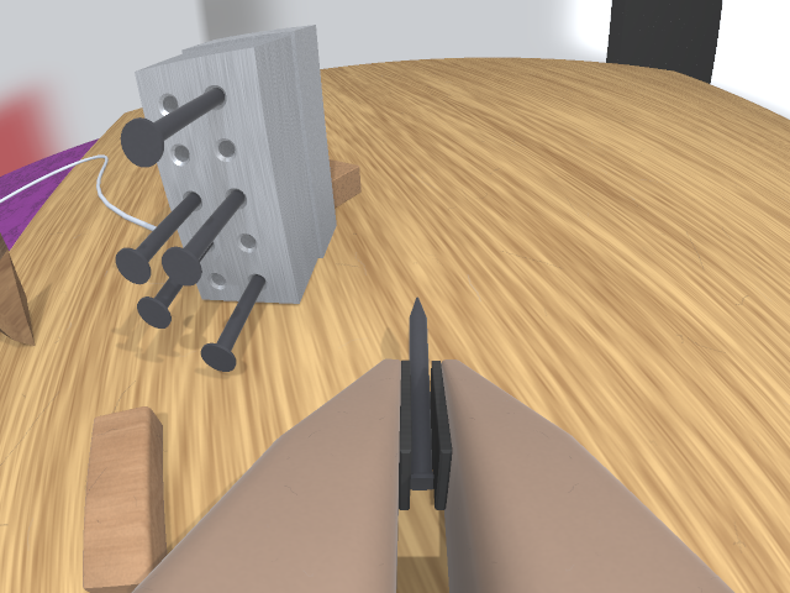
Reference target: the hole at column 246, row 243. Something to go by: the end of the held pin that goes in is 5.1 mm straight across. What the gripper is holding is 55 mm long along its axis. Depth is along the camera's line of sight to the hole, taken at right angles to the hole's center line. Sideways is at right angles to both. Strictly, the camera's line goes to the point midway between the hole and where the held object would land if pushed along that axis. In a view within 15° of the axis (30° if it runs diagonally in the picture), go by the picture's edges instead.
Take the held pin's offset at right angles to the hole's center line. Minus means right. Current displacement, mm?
-55.9 mm
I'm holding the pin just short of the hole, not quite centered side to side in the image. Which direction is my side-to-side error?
Rightward.
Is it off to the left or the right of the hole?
right
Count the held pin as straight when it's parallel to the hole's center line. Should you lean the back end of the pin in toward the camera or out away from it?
toward
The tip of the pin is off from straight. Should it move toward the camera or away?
away
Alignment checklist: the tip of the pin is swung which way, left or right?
left
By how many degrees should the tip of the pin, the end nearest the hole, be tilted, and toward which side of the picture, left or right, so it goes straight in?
8° to the right
